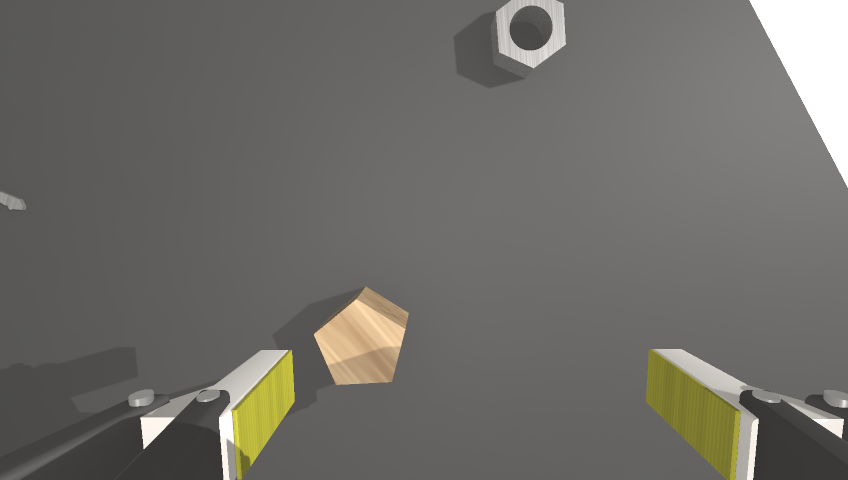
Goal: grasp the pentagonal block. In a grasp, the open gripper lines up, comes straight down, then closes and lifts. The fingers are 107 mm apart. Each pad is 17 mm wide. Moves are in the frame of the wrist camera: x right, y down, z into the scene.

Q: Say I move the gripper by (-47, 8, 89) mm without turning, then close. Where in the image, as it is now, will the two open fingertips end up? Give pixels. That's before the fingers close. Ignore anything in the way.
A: (263, 332) and (461, 331)

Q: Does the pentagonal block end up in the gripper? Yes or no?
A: Yes
